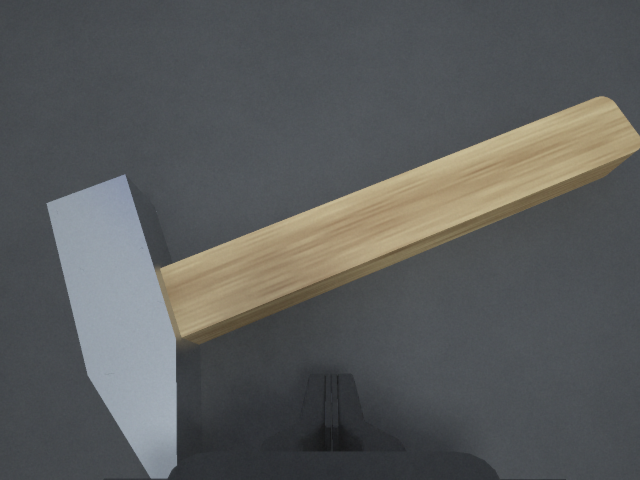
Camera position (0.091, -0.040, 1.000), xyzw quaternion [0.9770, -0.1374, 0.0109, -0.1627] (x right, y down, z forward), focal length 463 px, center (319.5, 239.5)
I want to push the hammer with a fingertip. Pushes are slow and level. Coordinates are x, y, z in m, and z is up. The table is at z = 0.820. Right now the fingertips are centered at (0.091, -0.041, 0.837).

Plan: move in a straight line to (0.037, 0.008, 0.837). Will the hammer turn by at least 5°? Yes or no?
No

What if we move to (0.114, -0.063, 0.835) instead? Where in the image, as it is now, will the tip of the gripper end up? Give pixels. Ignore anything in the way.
(418, 446)

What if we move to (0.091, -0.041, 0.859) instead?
(331, 400)

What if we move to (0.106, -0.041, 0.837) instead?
(375, 386)
